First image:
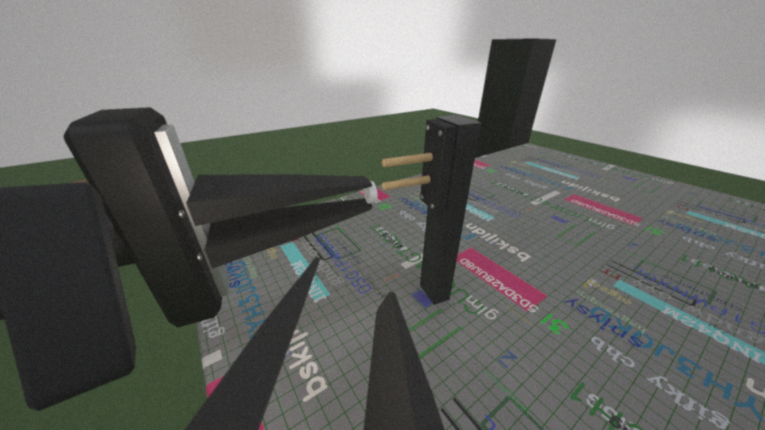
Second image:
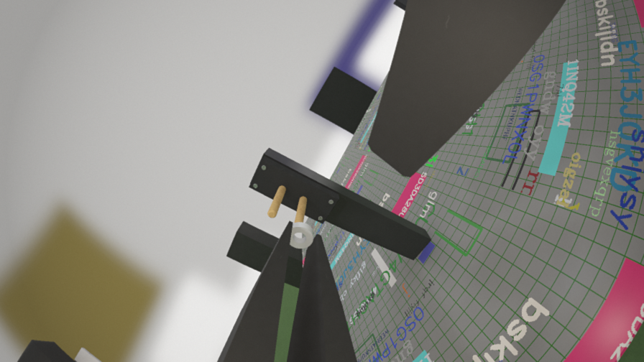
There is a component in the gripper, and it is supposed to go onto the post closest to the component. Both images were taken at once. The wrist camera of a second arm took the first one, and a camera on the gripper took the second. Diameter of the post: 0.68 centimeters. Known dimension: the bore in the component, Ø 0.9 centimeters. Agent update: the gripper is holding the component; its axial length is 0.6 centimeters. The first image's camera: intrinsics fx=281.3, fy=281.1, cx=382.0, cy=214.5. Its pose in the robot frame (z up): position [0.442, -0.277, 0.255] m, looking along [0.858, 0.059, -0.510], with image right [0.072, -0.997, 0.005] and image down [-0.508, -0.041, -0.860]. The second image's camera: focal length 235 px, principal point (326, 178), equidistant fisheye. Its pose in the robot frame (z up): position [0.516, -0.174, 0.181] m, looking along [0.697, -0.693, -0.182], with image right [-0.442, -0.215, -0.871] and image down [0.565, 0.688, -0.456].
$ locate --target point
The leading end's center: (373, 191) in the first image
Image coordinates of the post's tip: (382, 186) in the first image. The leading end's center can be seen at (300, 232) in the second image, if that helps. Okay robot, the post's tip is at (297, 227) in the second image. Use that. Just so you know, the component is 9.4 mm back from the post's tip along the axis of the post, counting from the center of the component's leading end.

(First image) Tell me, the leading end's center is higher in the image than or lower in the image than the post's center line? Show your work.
Leading end at (373, 191), post at (382, 186)
Gap along the axis ≈ 9.4 mm
Pushed straight on, it lands at (384, 190)
Its miss has a component of 3.4 px toward the bottom of the picture
Scale that way ≈ 1.17 px/mm
Offset = 3.4 / 1.17 = 2.9 mm
Answer: Lower
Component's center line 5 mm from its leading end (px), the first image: (368, 192)
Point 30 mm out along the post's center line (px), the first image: (349, 192)
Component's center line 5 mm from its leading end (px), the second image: (299, 237)
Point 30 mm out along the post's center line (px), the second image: (292, 253)
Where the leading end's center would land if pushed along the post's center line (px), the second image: (301, 225)
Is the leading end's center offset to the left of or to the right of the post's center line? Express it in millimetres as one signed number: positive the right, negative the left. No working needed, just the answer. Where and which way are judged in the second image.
2.5
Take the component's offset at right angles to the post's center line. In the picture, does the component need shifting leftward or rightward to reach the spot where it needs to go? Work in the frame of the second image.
It needs shifting leftward.
